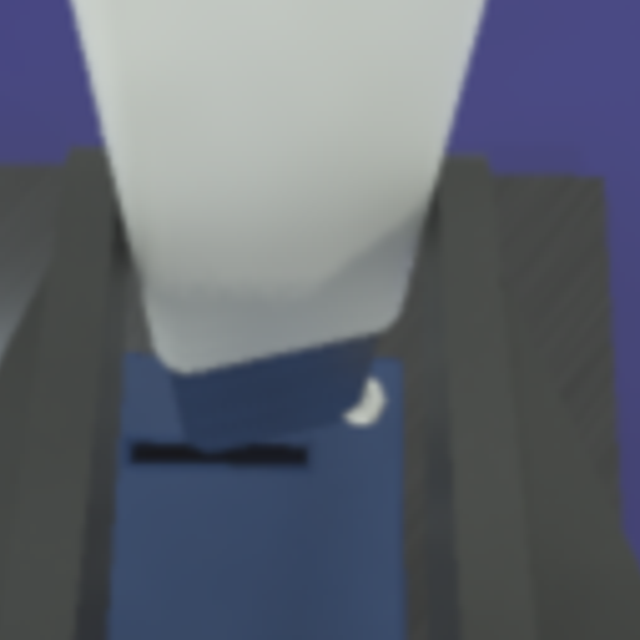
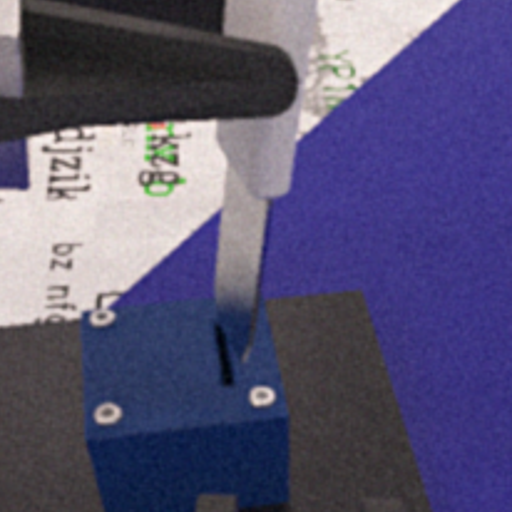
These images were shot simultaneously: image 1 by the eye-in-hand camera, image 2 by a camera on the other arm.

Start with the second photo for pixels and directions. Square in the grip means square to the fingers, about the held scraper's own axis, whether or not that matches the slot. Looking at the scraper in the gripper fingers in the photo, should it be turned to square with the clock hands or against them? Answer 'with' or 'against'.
with
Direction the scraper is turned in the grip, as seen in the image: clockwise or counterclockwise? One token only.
counterclockwise
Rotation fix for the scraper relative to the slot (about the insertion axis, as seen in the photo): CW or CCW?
CW
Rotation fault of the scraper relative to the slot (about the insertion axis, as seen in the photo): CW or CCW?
CCW
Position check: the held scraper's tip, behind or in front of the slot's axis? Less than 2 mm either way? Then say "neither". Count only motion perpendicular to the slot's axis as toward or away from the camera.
In front
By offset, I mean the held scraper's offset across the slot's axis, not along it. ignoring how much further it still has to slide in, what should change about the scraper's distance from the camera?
make it farther
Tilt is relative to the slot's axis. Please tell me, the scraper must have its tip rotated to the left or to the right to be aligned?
To the right.
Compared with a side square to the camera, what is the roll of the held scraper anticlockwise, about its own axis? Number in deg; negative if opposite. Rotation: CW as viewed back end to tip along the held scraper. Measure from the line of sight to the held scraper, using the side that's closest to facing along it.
25
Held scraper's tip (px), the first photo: [272, 436]
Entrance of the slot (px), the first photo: [219, 453]
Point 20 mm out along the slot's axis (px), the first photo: [212, 435]
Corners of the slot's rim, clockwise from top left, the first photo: [131, 441], [307, 444], [307, 465], [130, 462]
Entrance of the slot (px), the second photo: [223, 351]
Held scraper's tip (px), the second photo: [230, 342]
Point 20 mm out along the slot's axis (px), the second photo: [218, 284]
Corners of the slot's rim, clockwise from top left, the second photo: [213, 322], [223, 321], [234, 383], [223, 384]
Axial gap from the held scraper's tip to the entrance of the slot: 8.8 mm
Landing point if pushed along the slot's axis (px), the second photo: [232, 370]
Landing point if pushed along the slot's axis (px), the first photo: [272, 443]
